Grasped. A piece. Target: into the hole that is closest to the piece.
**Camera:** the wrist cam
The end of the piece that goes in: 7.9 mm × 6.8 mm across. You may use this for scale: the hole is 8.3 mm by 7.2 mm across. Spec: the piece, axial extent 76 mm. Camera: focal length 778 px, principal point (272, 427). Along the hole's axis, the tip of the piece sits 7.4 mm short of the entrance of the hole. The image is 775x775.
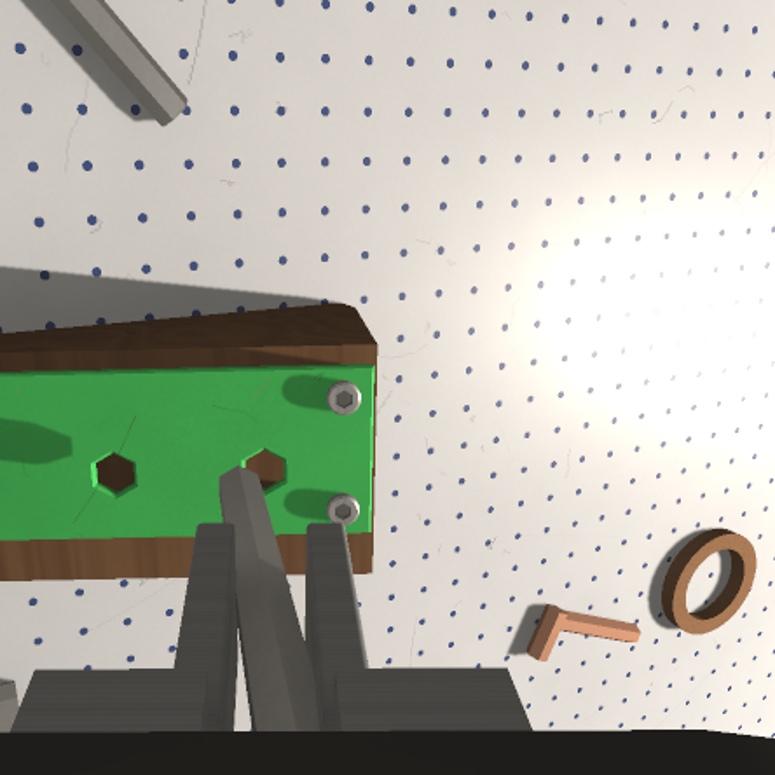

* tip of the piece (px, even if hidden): (238, 485)
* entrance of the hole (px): (264, 471)
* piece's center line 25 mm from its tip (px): (252, 550)
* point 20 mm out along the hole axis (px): (263, 518)
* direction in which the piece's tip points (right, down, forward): [-0.12, -0.31, 0.94]
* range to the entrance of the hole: 14.4 cm
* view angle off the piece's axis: 23°
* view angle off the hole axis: 22°
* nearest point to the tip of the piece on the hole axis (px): (264, 487)
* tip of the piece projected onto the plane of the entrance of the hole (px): (240, 469)
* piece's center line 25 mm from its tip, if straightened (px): (231, 552)

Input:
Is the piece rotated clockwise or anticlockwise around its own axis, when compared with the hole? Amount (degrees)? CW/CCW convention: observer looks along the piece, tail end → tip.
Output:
1° clockwise

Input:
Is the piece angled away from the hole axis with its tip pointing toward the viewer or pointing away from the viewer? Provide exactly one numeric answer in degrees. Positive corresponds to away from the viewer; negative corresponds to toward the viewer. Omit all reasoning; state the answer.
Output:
1

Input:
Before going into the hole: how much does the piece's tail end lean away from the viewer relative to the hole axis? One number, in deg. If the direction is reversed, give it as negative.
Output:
-1

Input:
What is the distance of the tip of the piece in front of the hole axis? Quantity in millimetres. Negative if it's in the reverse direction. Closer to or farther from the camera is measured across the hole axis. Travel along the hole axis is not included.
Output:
0.2

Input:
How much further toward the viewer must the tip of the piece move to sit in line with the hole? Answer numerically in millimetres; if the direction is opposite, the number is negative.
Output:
-0.2

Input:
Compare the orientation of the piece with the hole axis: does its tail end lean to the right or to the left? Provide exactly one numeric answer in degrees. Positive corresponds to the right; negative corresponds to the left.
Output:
7
